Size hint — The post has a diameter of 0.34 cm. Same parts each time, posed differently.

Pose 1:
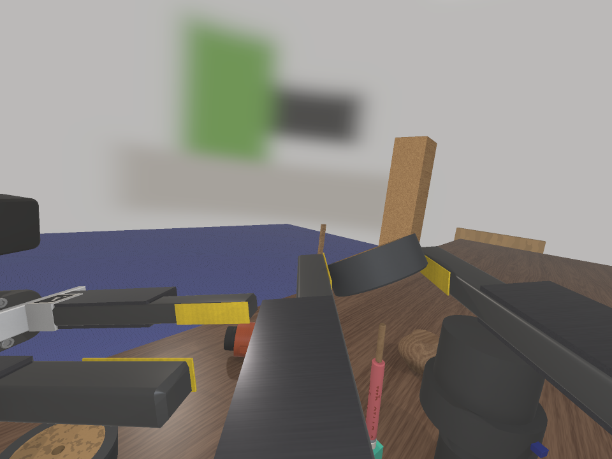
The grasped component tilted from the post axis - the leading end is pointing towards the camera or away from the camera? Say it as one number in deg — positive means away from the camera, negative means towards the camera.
-13
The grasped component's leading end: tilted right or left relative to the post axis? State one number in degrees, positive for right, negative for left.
28
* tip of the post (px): (382, 324)
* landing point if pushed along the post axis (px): (375, 323)
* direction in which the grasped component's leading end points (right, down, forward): [0.34, 0.93, -0.14]

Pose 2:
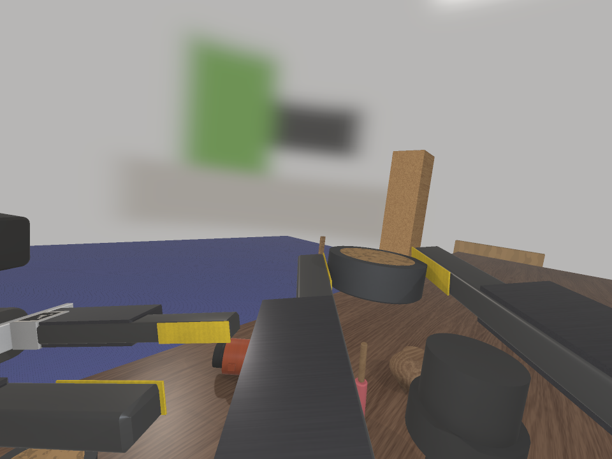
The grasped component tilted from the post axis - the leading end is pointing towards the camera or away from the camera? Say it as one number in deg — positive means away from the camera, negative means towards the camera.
-4
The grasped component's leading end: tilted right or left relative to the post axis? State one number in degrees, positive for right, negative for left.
-4
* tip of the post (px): (364, 343)
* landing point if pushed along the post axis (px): (366, 340)
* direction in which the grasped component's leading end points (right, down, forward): [-0.12, 0.99, 0.11]

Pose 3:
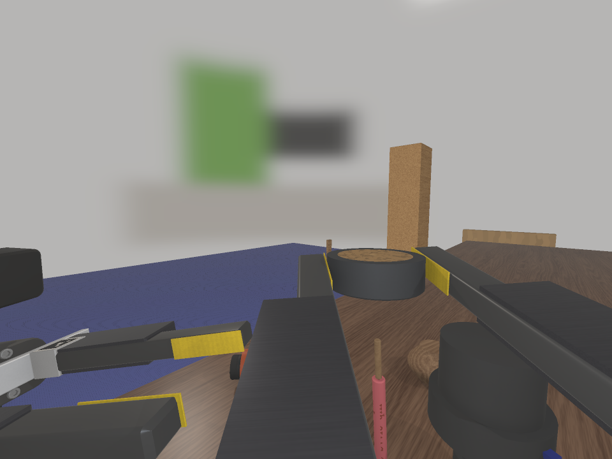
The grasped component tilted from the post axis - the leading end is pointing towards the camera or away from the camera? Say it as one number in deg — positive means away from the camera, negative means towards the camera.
-5
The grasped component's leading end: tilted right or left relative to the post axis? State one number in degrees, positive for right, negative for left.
-2
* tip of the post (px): (377, 339)
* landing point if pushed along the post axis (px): (375, 337)
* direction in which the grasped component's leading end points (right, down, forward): [0.01, 1.00, 0.07]

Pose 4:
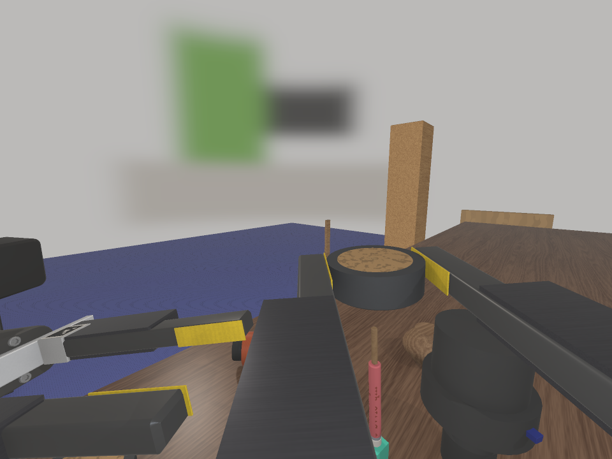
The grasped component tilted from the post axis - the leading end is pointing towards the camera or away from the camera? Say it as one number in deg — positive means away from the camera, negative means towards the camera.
0
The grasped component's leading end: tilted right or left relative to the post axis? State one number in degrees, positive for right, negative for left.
0
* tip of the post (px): (374, 327)
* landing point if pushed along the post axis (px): (374, 327)
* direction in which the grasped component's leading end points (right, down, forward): [0.06, 0.97, 0.22]

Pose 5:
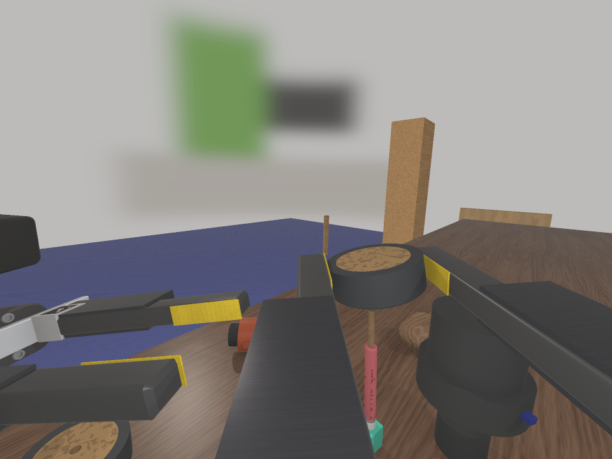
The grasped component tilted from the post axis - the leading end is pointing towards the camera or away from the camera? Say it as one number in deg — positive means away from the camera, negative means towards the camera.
-1
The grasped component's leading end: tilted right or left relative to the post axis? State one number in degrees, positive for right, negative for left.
9
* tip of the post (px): (371, 310)
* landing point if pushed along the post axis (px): (376, 311)
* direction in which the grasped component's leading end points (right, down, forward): [0.20, 0.97, 0.17]

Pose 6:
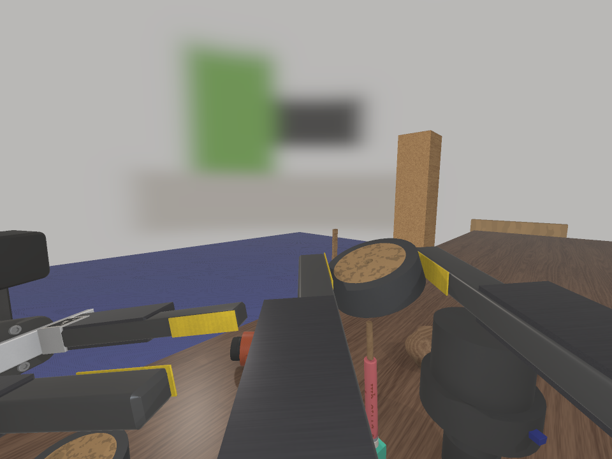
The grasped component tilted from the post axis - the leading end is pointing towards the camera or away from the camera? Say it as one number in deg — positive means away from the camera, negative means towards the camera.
12
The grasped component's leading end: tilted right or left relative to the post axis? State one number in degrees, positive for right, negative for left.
16
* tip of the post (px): (369, 321)
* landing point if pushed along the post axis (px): (377, 319)
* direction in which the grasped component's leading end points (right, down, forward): [0.37, 0.88, 0.29]

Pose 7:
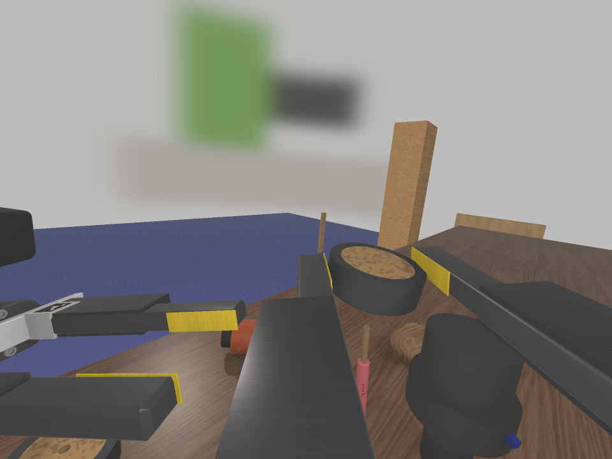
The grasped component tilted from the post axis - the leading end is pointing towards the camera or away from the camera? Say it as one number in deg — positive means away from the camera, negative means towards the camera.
1
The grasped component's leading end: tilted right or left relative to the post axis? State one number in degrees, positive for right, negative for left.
-9
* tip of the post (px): (366, 326)
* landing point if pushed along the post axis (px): (366, 325)
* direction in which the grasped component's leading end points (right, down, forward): [-0.16, 0.94, 0.30]

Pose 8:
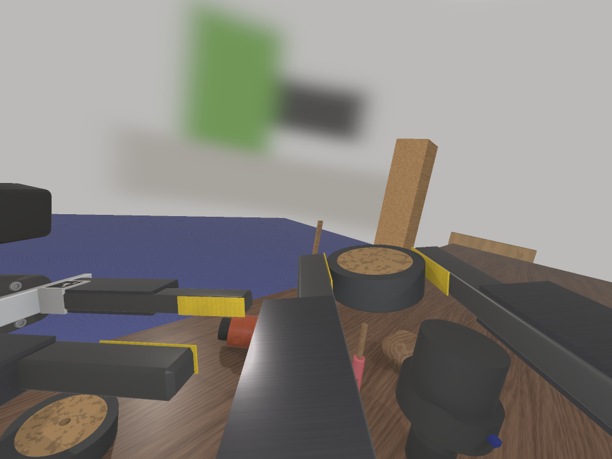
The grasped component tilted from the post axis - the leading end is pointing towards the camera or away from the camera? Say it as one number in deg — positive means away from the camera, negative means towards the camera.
5
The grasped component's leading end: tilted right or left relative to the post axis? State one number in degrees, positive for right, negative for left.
9
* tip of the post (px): (365, 324)
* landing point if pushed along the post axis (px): (366, 332)
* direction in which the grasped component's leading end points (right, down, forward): [0.08, 0.96, 0.25]
